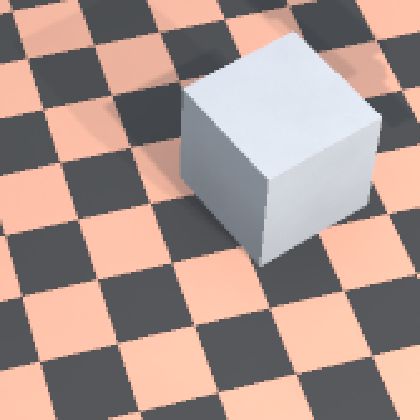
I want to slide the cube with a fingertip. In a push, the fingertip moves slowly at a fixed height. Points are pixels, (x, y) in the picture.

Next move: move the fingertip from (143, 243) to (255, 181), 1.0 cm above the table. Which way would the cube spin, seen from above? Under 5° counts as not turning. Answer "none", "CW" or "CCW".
none
